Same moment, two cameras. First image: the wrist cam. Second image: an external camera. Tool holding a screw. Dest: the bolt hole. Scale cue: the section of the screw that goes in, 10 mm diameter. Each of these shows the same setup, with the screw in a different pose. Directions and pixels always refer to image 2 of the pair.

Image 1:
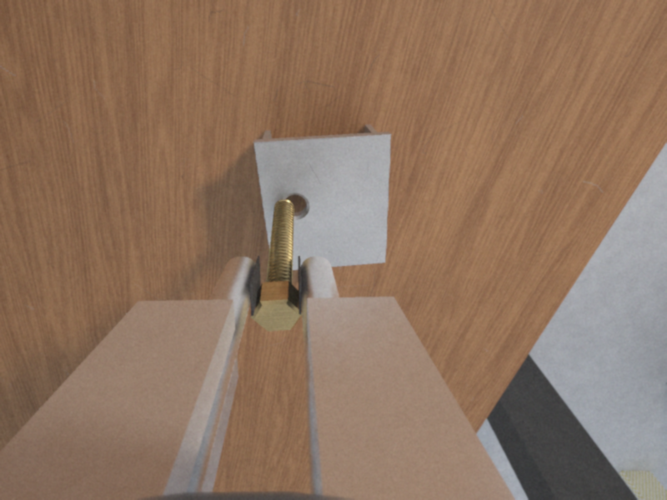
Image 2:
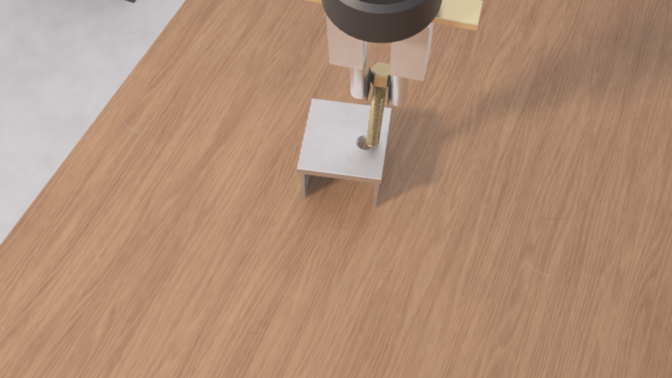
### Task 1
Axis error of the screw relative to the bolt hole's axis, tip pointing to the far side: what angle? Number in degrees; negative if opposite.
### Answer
-9.3
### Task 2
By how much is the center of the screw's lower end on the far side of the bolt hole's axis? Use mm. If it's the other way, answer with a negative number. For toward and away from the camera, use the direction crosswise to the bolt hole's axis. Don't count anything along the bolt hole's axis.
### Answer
-0.7
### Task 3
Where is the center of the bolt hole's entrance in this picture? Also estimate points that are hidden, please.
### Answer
[365, 142]
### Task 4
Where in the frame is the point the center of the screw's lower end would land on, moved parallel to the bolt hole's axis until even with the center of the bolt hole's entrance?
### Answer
[372, 143]
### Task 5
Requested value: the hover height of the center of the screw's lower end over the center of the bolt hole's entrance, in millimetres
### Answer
0.9 mm

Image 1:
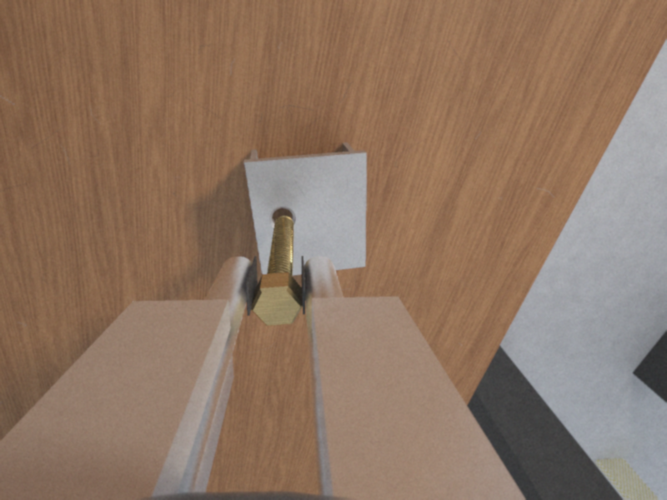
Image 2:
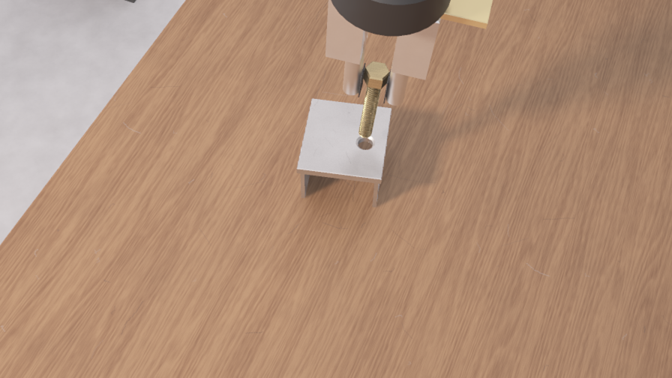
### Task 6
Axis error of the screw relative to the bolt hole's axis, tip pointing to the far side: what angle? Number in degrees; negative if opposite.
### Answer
1.4
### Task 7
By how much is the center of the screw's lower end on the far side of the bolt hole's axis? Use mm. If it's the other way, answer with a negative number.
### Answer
-3.4
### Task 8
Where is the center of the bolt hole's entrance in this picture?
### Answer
[365, 142]
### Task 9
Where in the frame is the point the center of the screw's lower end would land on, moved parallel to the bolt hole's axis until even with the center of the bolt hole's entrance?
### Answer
[364, 146]
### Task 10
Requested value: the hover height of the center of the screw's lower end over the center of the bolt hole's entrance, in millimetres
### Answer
15.0 mm

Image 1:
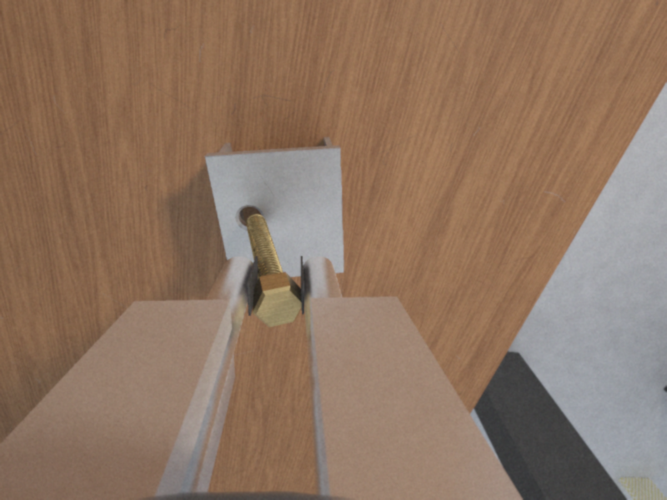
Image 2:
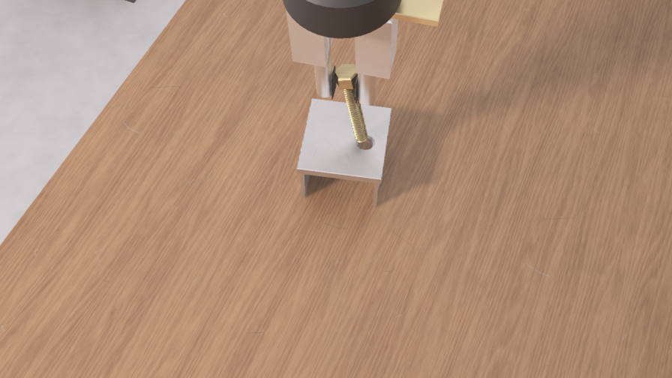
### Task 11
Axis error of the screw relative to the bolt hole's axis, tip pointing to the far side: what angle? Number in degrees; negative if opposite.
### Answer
-2.1
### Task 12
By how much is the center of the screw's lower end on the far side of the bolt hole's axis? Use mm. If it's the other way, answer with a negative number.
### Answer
1.3
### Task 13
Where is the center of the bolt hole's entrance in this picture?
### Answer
[365, 142]
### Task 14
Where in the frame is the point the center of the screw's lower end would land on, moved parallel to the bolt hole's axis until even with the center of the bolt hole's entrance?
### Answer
[361, 140]
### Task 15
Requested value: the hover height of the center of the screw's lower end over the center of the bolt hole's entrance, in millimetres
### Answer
3.7 mm

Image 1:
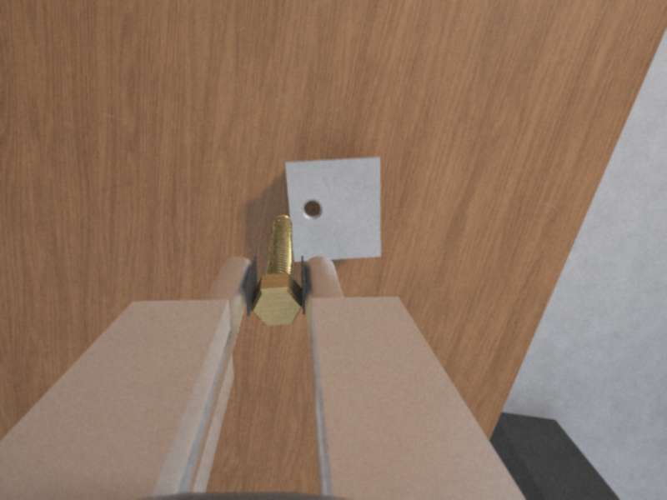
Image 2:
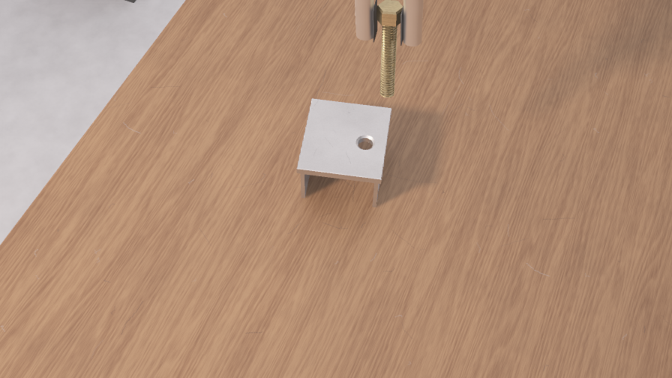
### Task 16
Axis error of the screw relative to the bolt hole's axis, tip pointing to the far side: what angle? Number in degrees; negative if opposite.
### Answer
-10.3
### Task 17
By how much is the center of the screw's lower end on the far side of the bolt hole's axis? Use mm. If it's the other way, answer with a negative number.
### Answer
-8.1
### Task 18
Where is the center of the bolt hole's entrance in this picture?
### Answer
[365, 142]
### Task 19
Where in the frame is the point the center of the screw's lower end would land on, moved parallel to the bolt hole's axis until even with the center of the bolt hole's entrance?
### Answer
[381, 152]
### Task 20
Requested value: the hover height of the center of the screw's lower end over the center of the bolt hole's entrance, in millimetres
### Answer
64.4 mm

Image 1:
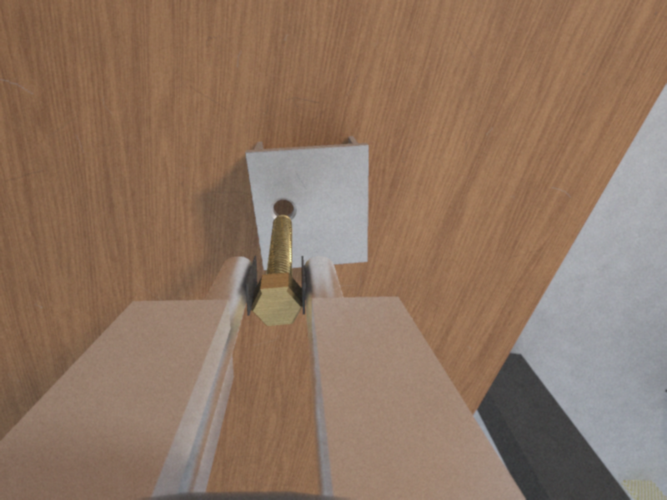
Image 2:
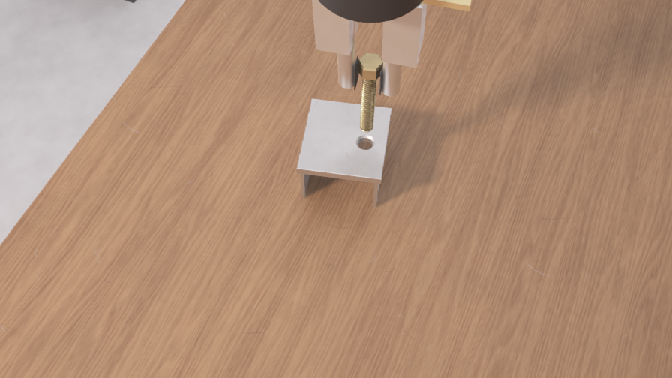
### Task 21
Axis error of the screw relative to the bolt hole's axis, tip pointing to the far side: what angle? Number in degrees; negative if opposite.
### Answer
0.0
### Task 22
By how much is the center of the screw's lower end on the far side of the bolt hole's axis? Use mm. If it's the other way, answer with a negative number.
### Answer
0.0
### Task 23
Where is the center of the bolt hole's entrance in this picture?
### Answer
[365, 142]
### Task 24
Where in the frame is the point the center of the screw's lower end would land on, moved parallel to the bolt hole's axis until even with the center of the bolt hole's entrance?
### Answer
[365, 142]
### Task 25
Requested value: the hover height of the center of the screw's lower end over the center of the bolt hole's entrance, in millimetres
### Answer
17.6 mm
